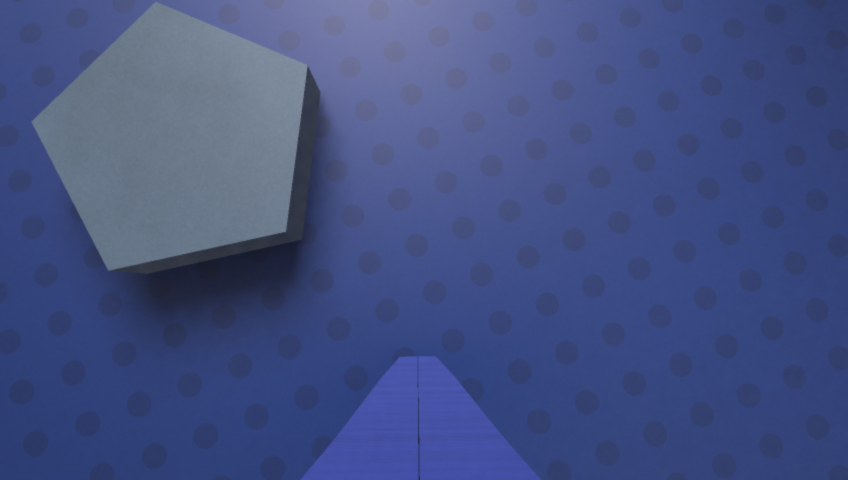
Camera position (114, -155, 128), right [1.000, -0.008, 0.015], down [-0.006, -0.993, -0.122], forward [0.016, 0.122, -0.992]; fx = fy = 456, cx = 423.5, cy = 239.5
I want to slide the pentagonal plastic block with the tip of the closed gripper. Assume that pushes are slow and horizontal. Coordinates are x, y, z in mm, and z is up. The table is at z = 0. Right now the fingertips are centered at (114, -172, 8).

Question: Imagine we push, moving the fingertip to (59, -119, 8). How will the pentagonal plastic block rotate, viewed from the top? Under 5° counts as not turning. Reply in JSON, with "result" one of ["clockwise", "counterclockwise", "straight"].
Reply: {"result": "straight"}

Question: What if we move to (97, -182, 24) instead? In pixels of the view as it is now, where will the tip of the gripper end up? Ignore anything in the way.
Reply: (341, 421)

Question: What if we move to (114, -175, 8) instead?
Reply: (418, 376)

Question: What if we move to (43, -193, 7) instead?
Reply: (135, 451)

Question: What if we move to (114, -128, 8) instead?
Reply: (416, 197)
